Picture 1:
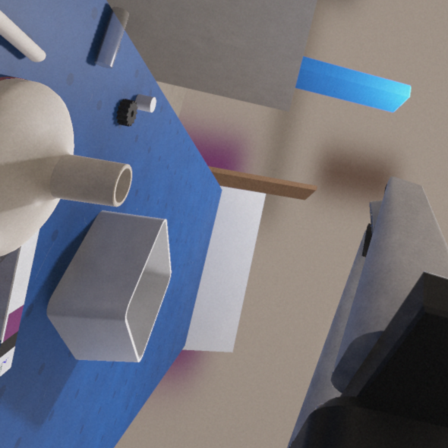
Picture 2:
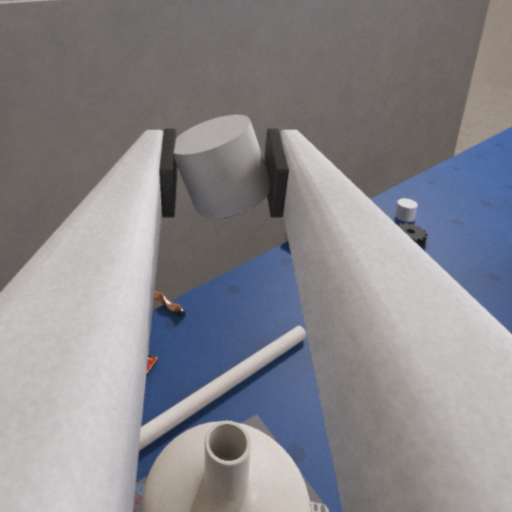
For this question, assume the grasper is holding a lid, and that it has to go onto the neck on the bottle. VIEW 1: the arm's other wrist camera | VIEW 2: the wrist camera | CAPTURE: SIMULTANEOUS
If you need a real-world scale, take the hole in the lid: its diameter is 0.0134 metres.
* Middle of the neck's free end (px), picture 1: [123, 185]
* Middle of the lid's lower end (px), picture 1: [371, 225]
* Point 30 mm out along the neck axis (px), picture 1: [229, 202]
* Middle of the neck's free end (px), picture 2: [227, 441]
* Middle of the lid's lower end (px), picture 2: [233, 196]
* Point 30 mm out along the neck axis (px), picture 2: [230, 361]
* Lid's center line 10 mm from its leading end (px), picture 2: [217, 154]
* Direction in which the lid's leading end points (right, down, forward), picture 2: [0.34, 0.87, 0.35]
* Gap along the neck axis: 77.7 mm
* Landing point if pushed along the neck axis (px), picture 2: [225, 444]
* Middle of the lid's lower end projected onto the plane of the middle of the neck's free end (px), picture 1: [122, 185]

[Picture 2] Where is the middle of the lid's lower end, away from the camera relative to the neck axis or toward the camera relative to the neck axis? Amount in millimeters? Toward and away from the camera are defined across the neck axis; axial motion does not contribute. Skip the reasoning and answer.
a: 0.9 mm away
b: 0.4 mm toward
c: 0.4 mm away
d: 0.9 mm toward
d

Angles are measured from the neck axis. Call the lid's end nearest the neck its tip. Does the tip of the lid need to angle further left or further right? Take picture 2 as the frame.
Further left

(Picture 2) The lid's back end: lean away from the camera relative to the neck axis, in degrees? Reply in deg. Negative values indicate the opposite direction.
0

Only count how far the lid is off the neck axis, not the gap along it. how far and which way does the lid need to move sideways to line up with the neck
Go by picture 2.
0.6 mm right

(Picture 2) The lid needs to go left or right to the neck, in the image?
Right

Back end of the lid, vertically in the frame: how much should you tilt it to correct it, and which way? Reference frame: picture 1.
15°, down
